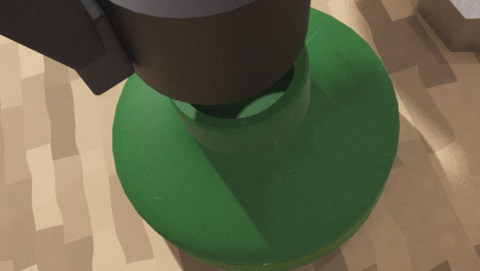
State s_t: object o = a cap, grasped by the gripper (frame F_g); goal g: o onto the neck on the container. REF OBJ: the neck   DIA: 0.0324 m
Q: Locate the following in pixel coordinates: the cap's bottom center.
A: (213, 20)
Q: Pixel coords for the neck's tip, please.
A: (234, 64)
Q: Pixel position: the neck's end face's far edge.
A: (217, 10)
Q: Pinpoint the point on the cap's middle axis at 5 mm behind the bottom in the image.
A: (210, 4)
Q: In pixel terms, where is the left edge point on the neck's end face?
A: (166, 85)
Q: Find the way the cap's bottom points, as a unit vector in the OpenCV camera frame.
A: [0.07, 0.37, 0.93]
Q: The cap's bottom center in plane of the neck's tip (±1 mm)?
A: No
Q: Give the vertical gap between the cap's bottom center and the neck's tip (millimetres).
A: 13.7 mm
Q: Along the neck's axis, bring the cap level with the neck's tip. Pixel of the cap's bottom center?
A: (225, 58)
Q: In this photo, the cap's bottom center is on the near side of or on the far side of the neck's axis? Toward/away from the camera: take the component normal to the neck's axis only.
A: Far side
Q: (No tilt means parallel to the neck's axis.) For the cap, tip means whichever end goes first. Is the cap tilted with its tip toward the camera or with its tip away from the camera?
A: It's tilted 3° with its tip away from the camera.
